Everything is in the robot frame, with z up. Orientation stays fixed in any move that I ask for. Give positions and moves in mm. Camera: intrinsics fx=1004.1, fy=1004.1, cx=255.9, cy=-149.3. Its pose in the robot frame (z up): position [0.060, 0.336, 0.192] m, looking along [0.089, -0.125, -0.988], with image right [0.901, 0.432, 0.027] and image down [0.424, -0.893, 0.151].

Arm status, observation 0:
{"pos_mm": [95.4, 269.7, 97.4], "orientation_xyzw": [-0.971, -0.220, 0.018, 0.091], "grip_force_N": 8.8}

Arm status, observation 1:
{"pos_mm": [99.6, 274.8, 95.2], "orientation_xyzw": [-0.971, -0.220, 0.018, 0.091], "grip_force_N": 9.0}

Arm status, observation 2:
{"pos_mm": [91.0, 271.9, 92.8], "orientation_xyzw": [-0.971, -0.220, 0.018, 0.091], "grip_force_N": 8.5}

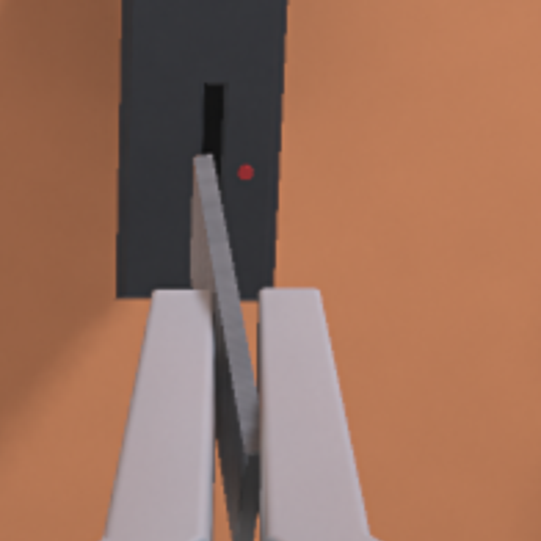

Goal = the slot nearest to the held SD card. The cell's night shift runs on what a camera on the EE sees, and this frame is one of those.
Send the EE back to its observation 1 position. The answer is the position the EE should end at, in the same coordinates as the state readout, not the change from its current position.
[99.6, 274.8, 95.2]
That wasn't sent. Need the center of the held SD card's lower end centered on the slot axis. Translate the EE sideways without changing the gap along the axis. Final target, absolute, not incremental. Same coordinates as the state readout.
[92.9, 270.3, 92.8]
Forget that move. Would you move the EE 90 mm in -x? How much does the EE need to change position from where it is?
[-90.0, 0.0, 0.0]
